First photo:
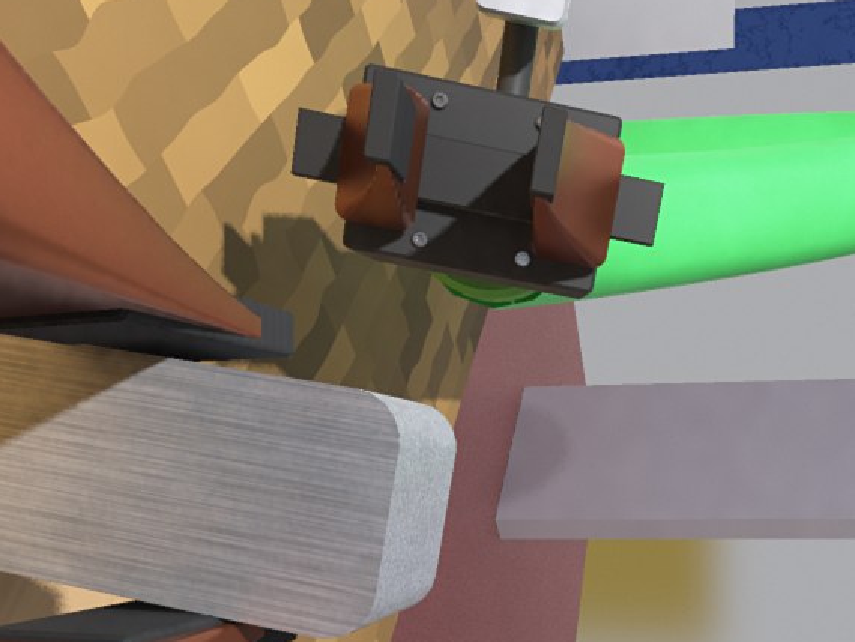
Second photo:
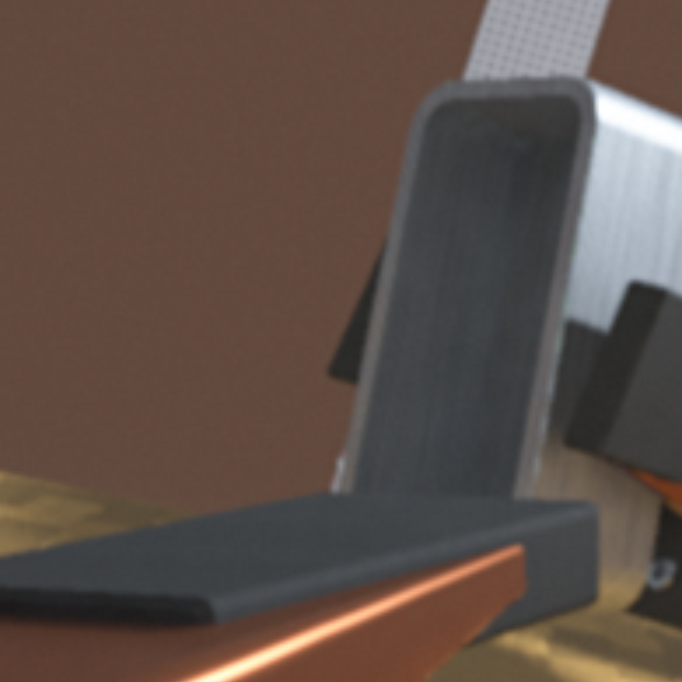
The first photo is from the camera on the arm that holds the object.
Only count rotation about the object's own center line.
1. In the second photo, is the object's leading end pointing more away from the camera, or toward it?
toward
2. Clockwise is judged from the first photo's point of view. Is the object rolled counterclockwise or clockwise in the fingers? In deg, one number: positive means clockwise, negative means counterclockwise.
10
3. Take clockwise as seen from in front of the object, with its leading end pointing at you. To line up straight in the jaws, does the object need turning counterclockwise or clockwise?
clockwise
